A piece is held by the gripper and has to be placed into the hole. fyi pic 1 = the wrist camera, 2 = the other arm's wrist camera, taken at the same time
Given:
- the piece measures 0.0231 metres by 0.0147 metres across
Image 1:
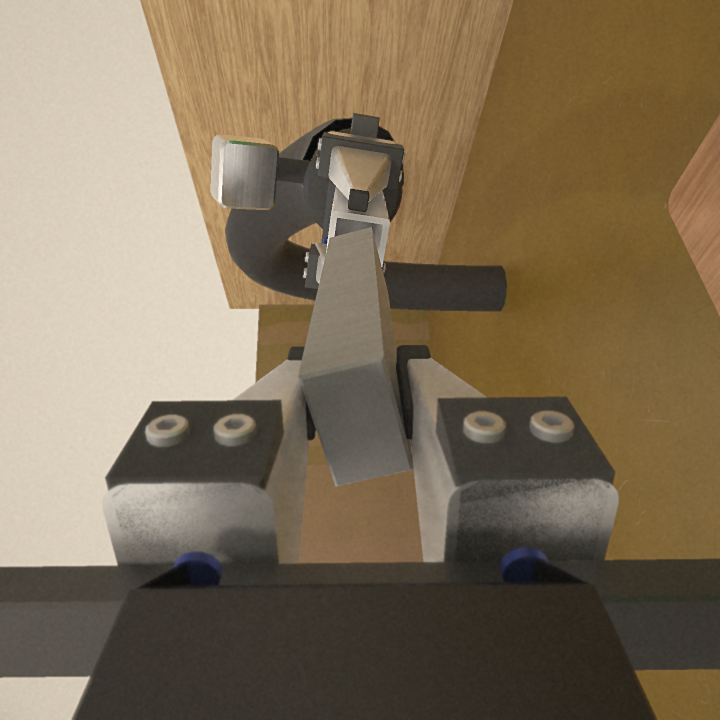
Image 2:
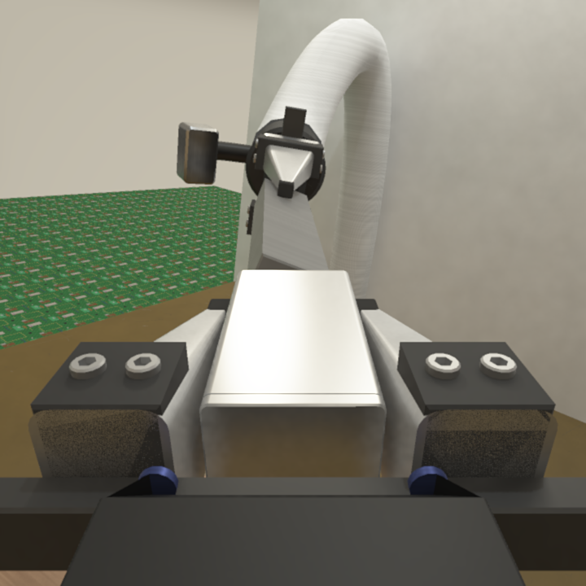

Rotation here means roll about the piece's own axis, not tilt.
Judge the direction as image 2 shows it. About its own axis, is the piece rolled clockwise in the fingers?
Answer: Yes
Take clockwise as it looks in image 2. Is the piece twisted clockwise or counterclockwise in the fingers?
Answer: Clockwise
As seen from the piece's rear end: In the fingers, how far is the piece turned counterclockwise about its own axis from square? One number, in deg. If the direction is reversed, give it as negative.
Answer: 14
